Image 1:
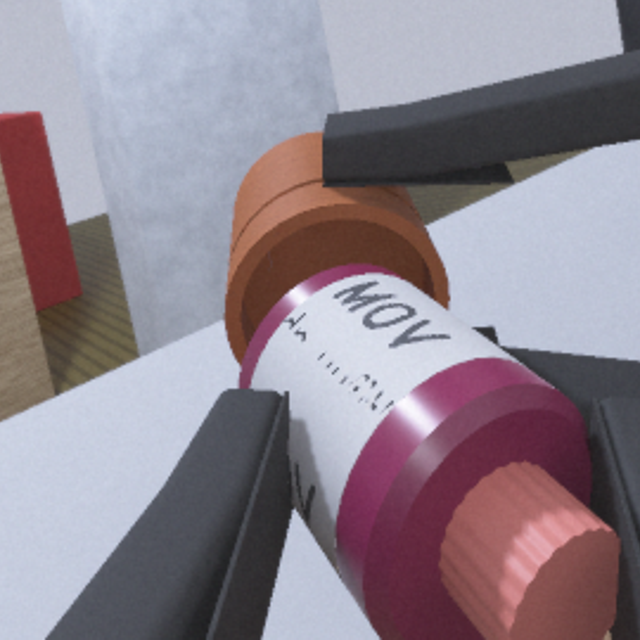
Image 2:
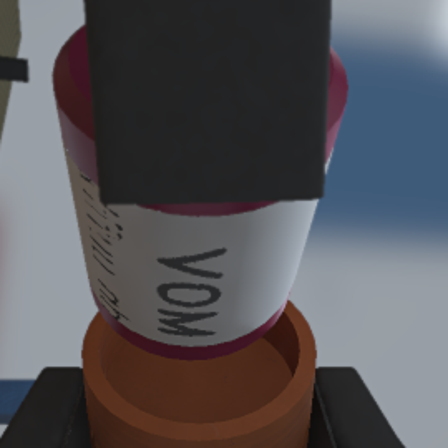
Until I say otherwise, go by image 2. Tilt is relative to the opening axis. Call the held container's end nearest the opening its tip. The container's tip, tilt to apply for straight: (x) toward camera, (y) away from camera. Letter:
x

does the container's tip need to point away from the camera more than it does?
no

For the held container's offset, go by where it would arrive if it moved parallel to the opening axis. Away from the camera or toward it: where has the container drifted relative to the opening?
Away from it

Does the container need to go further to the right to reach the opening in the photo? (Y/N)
Y

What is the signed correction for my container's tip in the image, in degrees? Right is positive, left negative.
2°

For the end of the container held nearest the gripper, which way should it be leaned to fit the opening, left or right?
left

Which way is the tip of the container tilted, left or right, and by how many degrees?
Left, 2 degrees
